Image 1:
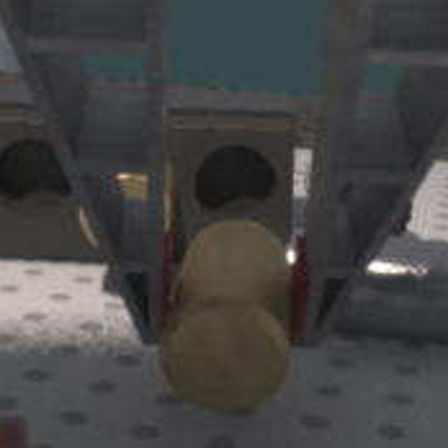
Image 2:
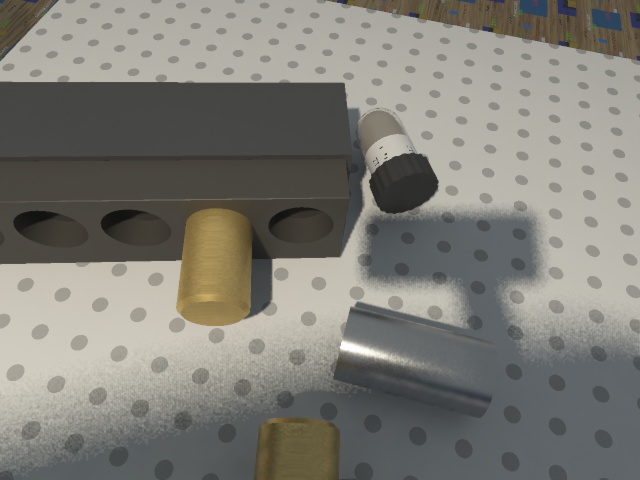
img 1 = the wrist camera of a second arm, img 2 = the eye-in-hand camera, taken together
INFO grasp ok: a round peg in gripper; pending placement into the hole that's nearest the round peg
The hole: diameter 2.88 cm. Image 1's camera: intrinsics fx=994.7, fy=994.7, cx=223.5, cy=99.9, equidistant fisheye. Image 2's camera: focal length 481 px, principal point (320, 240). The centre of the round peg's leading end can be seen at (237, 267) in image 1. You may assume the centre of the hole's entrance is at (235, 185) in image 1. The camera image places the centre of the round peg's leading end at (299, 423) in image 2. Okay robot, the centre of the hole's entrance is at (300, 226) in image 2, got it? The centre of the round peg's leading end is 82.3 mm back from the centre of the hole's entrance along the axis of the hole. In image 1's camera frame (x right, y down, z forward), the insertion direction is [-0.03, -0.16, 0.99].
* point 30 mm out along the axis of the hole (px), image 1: (239, 209)
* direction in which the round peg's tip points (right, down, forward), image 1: [0.07, -0.20, 0.98]
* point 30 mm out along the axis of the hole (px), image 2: (303, 287)
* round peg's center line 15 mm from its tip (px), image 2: (297, 470)
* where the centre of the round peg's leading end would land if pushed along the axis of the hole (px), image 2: (295, 228)
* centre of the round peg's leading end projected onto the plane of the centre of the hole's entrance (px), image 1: (227, 190)
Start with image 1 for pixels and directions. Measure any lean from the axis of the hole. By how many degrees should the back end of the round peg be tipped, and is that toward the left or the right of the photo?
5°, toward the right.
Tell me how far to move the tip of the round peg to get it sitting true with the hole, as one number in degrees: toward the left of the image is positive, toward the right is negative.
5°
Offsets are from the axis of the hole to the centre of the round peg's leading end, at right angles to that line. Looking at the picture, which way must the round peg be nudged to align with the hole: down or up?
Up
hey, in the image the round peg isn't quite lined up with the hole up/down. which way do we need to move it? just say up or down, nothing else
up
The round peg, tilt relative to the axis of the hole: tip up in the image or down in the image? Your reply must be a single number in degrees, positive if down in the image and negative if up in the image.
-2
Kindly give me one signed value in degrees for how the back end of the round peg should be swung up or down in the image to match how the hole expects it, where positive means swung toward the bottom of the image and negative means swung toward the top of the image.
-2°
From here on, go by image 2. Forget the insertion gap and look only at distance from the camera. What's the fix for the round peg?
Move it toward the camera.
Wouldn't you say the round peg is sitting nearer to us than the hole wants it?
No
